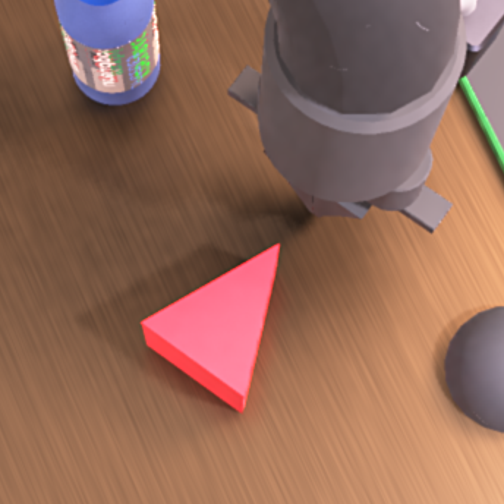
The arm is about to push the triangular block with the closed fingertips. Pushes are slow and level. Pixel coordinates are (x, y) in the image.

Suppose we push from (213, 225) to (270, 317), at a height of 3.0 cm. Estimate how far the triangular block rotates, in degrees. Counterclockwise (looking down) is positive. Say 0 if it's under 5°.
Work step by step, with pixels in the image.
In the image, it goes mostly down.
The center of mass is at (221, 331).
The push's line passes right of the center of mass.
Pushing down, right of the center of mass, turns it clockwise.
Answer: -50
